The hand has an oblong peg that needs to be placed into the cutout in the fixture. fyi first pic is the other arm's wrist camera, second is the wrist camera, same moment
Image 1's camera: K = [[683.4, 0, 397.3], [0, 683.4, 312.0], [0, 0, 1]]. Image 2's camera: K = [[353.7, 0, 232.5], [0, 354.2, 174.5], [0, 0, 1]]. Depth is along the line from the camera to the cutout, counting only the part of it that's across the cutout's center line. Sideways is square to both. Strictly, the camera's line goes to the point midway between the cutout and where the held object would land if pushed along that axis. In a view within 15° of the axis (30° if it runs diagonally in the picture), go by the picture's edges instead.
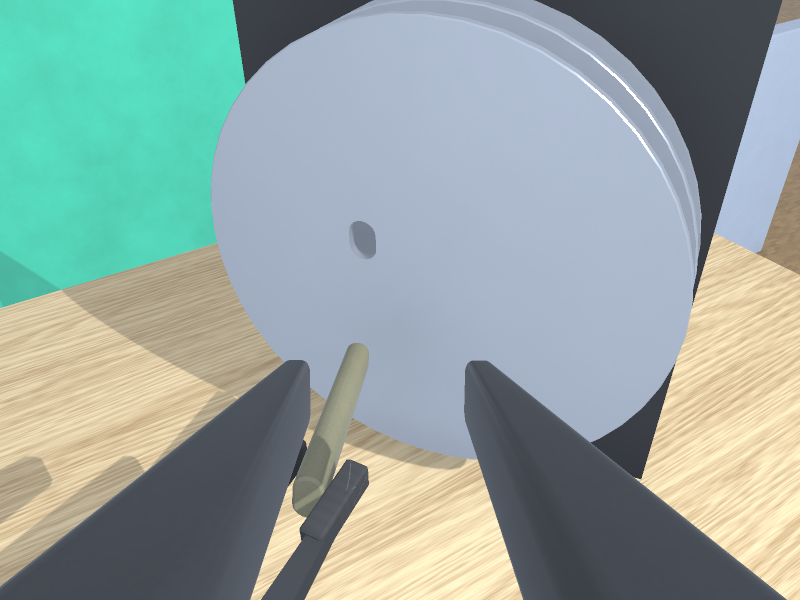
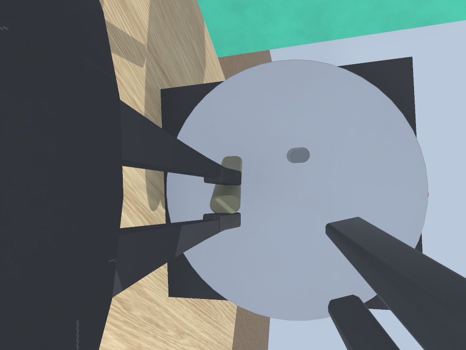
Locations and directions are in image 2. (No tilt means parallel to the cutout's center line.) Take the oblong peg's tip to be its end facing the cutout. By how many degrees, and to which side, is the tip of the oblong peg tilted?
14° to the left
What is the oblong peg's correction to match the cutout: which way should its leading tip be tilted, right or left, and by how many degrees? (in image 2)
Right, 14 degrees
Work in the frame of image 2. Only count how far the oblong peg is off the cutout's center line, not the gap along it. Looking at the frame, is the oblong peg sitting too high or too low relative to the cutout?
Too low
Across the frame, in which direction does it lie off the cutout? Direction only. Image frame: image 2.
left
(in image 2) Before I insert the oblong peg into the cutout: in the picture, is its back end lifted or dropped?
Dropped
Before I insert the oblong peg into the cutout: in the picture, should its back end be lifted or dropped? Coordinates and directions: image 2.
Lifted
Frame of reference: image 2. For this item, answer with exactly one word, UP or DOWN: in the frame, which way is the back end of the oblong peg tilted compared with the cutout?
DOWN
